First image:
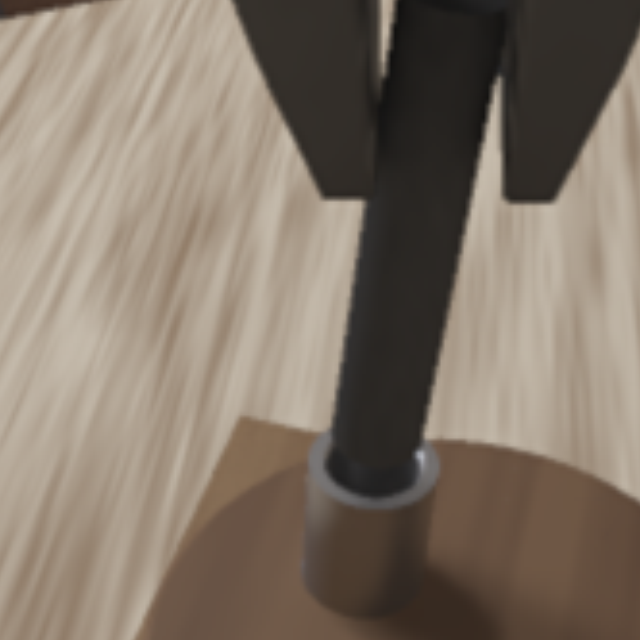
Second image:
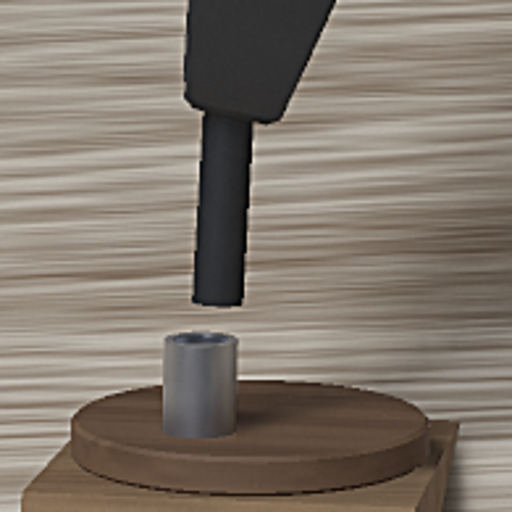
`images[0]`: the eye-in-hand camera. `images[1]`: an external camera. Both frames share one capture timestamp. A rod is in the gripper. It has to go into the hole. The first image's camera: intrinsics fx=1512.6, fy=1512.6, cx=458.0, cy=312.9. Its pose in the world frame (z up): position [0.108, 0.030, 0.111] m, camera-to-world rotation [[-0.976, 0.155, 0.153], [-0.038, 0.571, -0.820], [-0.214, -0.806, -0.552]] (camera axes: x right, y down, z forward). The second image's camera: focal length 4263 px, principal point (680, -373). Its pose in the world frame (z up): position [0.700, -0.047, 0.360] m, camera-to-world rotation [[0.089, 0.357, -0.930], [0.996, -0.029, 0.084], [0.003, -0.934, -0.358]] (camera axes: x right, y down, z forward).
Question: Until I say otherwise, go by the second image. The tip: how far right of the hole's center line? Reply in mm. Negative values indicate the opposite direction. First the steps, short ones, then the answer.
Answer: Tip at (217, 303), hole at (201, 339)
Gap along the axis ≈ 5.4 mm
Pushed straight in, it lands at (216, 339)
Its miss has a component of 15.7 px right
Scale that way ≈ 6.7 px/mm
Offset = 15.7 / 6.7 = 2.3 mm
Answer: 2.3
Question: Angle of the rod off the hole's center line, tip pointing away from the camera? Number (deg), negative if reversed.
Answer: -3
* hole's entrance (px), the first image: (374, 461)
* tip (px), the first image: (377, 433)
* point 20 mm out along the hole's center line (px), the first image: (393, 274)
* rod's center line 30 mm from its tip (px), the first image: (430, 129)
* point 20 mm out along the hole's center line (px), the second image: (203, 205)
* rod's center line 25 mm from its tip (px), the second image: (227, 135)
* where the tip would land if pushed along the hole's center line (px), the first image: (372, 481)
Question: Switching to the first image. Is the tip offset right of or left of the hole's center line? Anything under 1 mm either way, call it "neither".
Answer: neither
